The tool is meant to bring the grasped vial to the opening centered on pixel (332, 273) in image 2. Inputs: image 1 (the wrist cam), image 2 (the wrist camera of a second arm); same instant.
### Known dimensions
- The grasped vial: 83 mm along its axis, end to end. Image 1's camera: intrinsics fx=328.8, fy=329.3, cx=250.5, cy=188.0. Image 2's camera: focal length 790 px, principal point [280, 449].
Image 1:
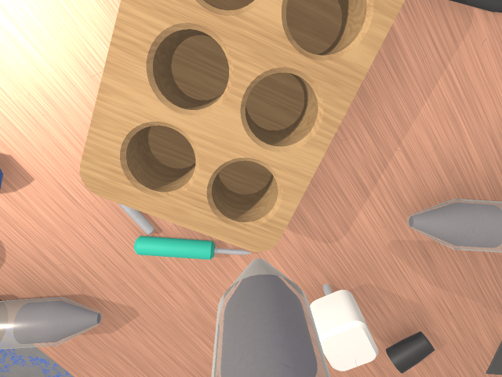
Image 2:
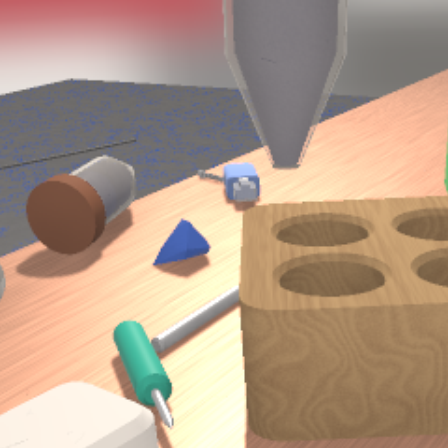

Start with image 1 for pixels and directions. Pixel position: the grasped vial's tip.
[258, 266]

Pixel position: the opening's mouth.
[244, 194]

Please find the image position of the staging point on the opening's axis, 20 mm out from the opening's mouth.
[244, 213]

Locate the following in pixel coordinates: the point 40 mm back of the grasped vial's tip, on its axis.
[267, 351]

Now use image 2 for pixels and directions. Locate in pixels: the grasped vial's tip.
[285, 166]

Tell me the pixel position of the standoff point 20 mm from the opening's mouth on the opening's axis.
[331, 203]

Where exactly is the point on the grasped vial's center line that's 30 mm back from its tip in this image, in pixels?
[285, 33]

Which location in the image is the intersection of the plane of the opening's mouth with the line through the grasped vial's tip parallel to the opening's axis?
[290, 290]

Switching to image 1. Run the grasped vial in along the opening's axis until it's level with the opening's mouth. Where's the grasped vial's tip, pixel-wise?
[256, 225]

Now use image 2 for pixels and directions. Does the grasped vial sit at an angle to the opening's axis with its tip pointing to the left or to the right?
left

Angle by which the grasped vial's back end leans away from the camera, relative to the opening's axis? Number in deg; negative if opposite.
-0.5

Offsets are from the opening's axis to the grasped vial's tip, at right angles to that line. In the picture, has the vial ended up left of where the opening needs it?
Yes

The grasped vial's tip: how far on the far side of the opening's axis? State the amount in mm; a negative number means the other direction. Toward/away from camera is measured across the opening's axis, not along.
-12

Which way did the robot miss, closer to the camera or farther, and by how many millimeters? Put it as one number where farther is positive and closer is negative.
-12 mm
